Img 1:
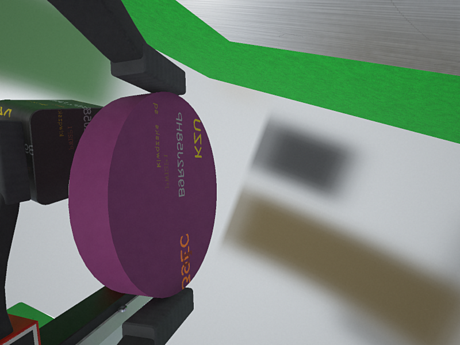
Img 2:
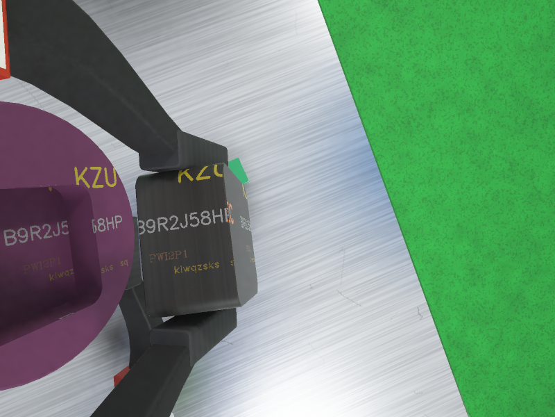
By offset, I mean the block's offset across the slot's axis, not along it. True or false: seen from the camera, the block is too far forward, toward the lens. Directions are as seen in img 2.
False
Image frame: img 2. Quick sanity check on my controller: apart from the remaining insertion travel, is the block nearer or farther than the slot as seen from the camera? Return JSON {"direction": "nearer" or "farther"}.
{"direction": "farther"}
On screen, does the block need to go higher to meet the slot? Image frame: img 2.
No
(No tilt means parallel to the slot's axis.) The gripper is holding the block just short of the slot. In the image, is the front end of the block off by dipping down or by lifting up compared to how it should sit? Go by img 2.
down
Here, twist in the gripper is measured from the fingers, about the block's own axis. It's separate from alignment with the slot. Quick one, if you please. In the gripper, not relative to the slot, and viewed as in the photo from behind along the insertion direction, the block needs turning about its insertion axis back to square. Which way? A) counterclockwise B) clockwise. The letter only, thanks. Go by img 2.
A
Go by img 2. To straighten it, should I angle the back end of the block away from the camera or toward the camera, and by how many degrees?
Toward the camera, 14.3 degrees
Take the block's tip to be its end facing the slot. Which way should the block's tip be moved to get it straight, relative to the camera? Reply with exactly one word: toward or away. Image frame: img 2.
away
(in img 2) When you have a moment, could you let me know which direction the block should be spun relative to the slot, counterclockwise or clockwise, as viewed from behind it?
Counterclockwise
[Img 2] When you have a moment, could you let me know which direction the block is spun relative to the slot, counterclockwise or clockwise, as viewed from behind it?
Clockwise
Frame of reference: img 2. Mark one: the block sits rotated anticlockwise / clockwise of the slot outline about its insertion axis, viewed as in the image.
clockwise
